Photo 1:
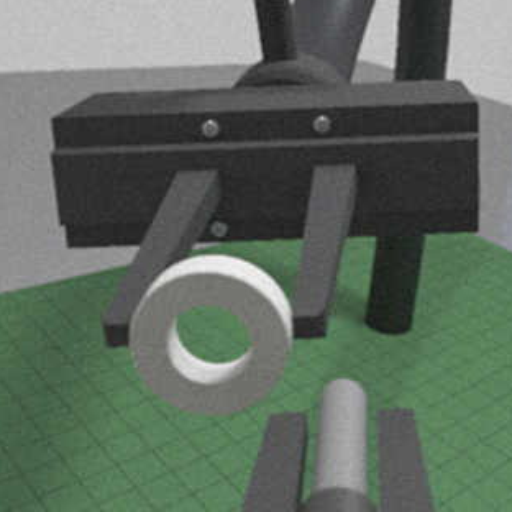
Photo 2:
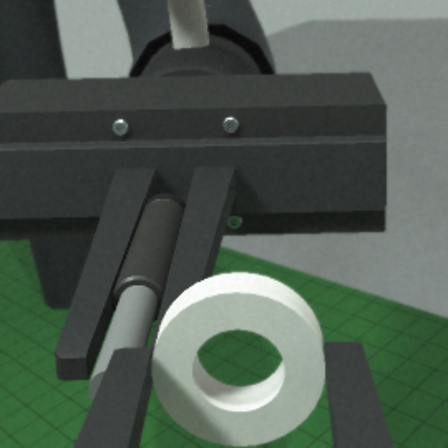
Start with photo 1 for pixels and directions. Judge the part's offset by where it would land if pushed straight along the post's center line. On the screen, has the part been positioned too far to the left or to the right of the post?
It has been positioned too far to the left.
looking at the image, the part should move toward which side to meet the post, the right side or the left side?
the right side
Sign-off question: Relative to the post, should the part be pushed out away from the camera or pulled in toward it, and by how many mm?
Out away from the camera, 4 mm
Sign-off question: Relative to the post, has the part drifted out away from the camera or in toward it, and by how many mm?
In toward the camera, 4 mm
